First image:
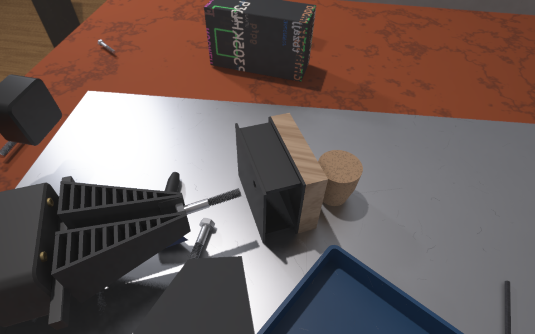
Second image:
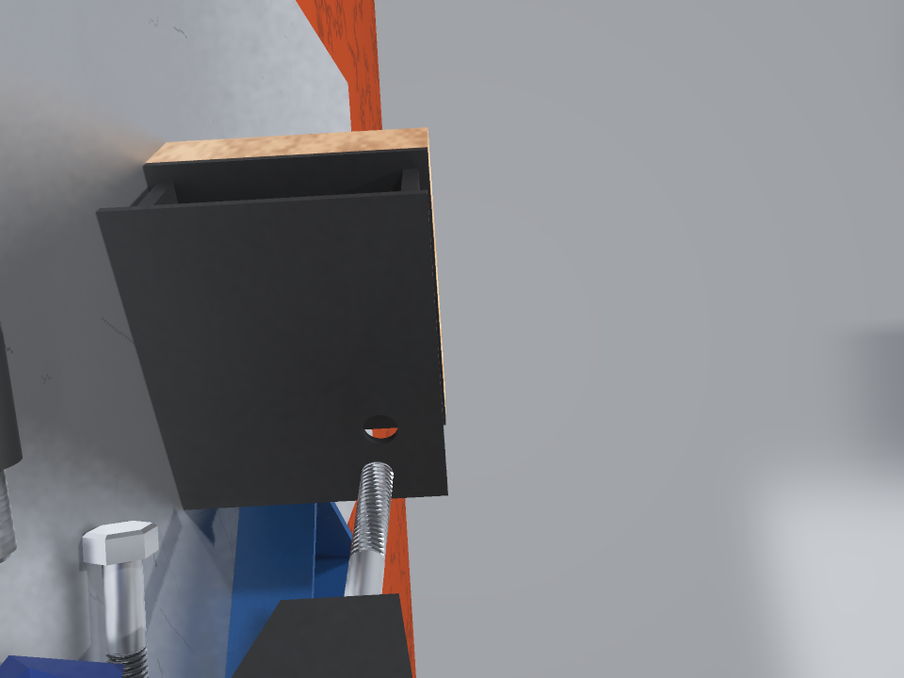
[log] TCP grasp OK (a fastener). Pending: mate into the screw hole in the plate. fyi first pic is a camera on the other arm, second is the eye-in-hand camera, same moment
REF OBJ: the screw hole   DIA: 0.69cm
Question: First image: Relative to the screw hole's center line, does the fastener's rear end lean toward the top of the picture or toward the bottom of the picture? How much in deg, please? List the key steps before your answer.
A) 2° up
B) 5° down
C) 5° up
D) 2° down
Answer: Tip at (240, 192)
30 mm back along its center line: (192, 208)
If it were straight, that would be at (191, 203)
The difference has a component of 4.2 px toward the bottom of the picture
At about 1.68 px/mm, that's 4.2 / 1.68 = 2.5 mm
Its rear end leans asin(2.5 / 30) = 5° that way, so its tip points toward the top of the picture
Answer: B
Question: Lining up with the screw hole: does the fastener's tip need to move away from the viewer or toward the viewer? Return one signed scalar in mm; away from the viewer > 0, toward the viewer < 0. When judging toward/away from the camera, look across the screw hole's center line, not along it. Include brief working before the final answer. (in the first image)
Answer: The first image: tip at (240, 192), screw hole at (254, 185)
The second image: tip at (377, 472), screw hole at (380, 429)
Let g be the gap along the axis, d the offset away from the first image's camera, and s the offset downward in the first image
s ≈ 1.8 mm
In the first image it looks 9.9 mm out along the axis: 0.98 g + 0.18 d = 9.9
In the second image it looks 0.2 mm across the axis (right is positive): -0.88 d - 0.47 s = 0.2
Solving: g = 10.3 mm, d = -1.2 mm
Answer: 1.2
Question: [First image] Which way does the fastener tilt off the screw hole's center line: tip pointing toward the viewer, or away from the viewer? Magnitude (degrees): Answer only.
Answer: 1° away
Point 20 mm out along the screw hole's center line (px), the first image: (223, 193)
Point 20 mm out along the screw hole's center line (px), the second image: (373, 499)
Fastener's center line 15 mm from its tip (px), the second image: (370, 535)
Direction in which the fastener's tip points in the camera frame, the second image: [0.01, -0.57, 0.82]
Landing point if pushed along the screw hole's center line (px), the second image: (380, 438)
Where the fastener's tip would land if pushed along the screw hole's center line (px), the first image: (255, 188)
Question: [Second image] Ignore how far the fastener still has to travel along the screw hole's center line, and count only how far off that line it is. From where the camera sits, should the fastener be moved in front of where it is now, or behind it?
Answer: in front
